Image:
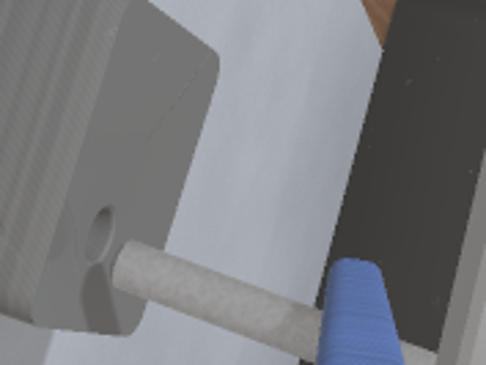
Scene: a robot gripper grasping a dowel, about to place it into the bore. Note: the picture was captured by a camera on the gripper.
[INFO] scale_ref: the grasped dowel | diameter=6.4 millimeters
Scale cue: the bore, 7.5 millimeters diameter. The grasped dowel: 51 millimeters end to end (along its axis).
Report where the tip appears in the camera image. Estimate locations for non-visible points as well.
x=117, y=261
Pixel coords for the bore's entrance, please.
x=101, y=235
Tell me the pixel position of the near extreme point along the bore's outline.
x=90, y=232
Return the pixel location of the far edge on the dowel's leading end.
x=123, y=263
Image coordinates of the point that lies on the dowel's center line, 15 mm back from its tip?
x=225, y=301
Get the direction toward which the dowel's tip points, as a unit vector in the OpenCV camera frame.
[-0.91, -0.35, 0.21]
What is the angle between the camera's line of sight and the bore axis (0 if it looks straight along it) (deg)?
67.4
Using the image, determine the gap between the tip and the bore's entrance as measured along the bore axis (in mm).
5
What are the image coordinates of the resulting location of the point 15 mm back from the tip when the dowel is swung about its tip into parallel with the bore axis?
x=225, y=296
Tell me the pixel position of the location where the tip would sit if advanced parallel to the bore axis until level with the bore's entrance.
x=82, y=249
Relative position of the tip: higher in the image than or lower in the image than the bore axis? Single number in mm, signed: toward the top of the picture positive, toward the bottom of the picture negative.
-2
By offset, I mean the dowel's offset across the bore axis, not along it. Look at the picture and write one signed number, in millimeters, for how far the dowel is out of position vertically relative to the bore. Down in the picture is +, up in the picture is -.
+2 mm
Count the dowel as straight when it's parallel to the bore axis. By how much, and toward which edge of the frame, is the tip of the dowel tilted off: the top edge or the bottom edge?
2.4° toward the top edge
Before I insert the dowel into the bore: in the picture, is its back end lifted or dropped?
Dropped
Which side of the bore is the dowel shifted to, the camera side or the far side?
The camera side, 4 mm.
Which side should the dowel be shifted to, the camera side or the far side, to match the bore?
The far side, 4 mm.
